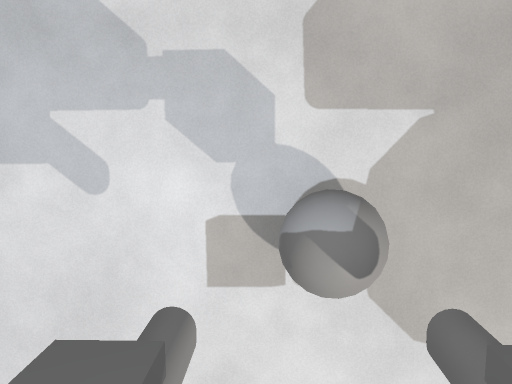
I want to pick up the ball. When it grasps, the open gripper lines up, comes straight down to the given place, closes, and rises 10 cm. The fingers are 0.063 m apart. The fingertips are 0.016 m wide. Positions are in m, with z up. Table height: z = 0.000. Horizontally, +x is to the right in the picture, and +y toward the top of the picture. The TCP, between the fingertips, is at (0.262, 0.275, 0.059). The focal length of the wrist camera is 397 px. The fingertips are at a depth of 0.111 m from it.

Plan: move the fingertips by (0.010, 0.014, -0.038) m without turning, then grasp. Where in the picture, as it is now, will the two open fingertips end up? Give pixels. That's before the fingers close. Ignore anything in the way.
(242, 247) and (414, 247)

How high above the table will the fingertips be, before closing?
0.021 m

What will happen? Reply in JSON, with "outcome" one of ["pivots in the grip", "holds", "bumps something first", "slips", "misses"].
{"outcome": "holds"}

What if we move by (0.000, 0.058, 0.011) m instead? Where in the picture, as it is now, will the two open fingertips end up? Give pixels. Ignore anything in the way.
(184, 119) and (456, 116)
